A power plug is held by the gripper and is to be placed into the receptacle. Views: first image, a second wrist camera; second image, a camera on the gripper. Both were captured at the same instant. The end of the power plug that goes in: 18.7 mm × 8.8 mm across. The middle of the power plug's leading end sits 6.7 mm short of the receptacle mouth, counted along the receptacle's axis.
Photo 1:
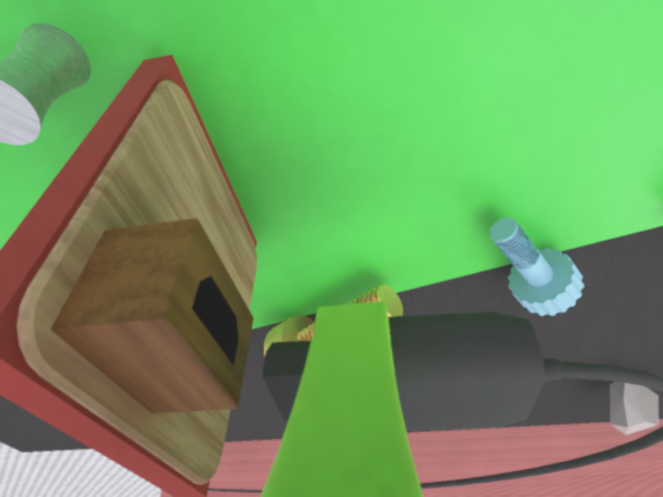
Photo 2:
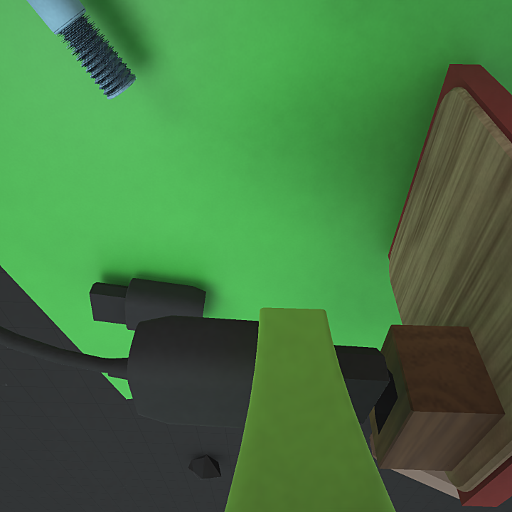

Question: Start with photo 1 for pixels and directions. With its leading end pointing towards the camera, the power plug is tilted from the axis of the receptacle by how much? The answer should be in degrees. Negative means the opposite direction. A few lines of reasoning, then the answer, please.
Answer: If it were straight, the power plug would be seen about 73° from end-on
It's seen about 76° from end-on
Its back end leans 76 - 73 = 3° further from the camera, so its leading end points nearer to the camera
=> 3

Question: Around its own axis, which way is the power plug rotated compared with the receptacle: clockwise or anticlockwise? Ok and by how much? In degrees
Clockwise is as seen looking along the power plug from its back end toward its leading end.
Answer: 2° clockwise

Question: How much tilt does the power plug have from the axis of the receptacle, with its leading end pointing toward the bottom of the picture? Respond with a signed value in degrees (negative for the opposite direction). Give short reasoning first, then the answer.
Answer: Leading end at (276, 379)
30 mm back along its center line: (429, 373)
If it were straight, that would be at (430, 369)
The difference has a component of 5.2 px toward the bottom of the picture
At about 5.51 px/mm, that's 5.2 / 5.51 = 0.9 mm
Its back end leans asin(0.9 / 30) = 2° that way, so its leading end points toward the top of the picture
=> -2

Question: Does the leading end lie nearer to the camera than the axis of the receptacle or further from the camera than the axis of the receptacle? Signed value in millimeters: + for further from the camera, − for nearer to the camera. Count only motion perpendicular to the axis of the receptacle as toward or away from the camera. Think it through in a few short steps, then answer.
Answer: Photo 1: leading end at (276, 379), receptacle at (219, 317)
Photo 2: leading end at (372, 383), receptacle at (383, 398)
Let g be the gap along the axis, d the offset away from photo 1's camera, and s the offset downward in photo 1
s ≈ 12.2 mm
In photo 1 it looks 10.1 mm out along the axis: 0.91 g + 0.41 d - 0.03 s = 10.1
In photo 2 it looks -2.9 mm across the axis (down is positive): -0.86 d + 0.52 s = -2.9
Solving: g = 6.7 mm, d = 10.7 mm
=> 10.7
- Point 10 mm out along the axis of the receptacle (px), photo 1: (272, 313)
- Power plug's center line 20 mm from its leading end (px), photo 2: (275, 377)
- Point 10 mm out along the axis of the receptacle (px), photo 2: (341, 397)
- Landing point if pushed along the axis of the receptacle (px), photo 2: (405, 384)
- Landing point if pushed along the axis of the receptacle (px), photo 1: (243, 381)

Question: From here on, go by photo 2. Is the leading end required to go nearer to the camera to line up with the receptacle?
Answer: No

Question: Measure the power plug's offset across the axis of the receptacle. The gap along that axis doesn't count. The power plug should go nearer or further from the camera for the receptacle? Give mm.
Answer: Further, 16.0 mm.
